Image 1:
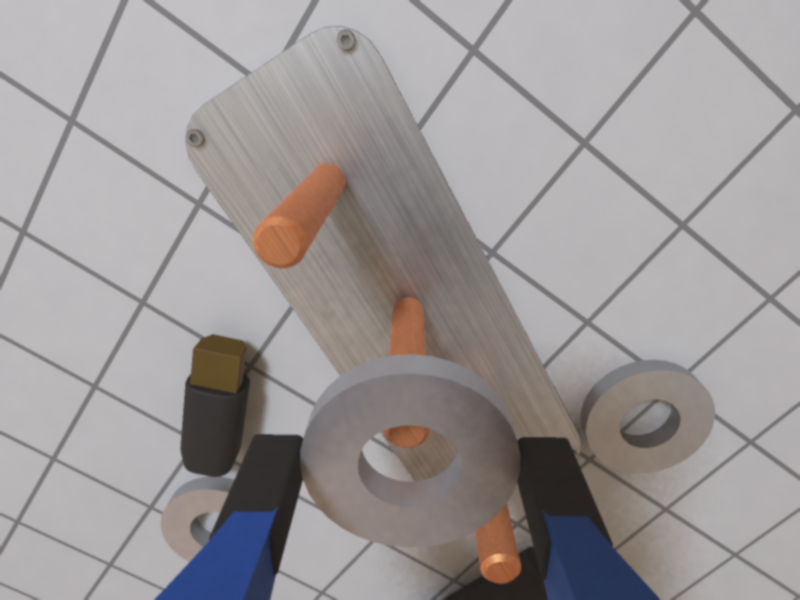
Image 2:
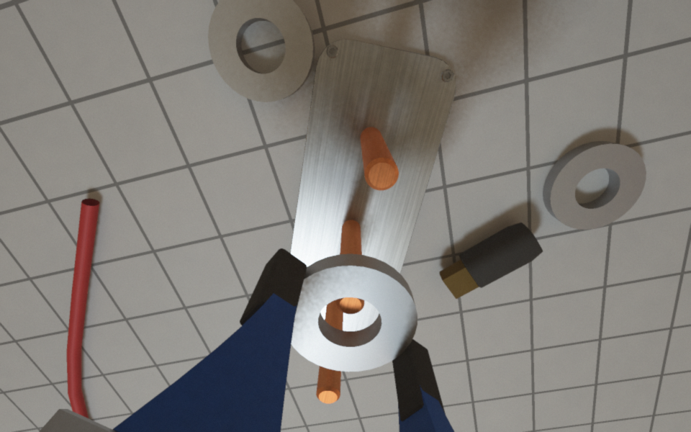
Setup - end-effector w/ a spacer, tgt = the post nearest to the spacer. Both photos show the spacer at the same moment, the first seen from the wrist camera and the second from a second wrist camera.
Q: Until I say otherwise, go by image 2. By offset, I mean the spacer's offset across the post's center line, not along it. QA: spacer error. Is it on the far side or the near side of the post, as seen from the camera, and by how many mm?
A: Near side, 1 mm
